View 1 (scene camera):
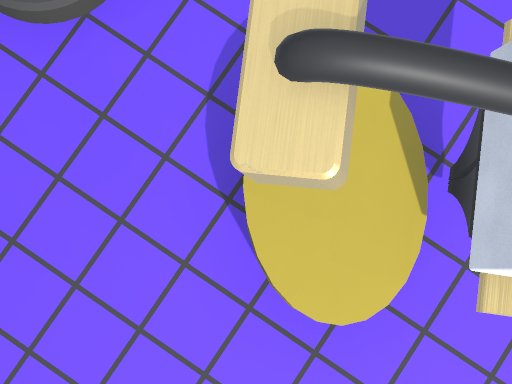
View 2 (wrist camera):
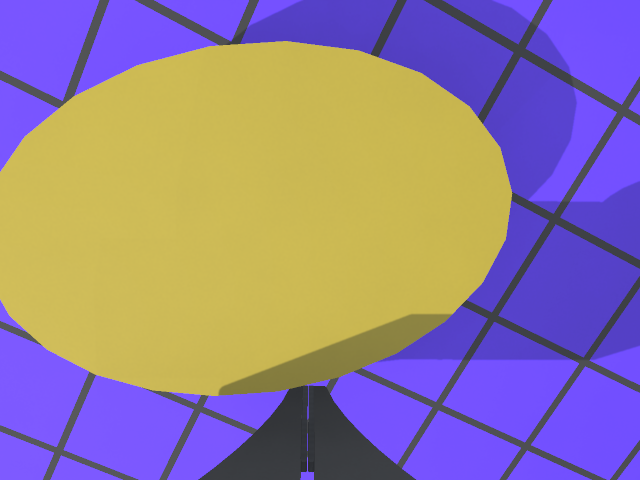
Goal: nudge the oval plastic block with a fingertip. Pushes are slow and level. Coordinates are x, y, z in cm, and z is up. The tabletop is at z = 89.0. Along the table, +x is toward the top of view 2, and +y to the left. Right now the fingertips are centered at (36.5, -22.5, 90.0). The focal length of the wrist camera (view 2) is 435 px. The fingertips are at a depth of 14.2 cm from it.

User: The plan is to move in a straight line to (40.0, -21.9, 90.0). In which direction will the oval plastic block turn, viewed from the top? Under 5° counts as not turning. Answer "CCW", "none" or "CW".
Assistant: none
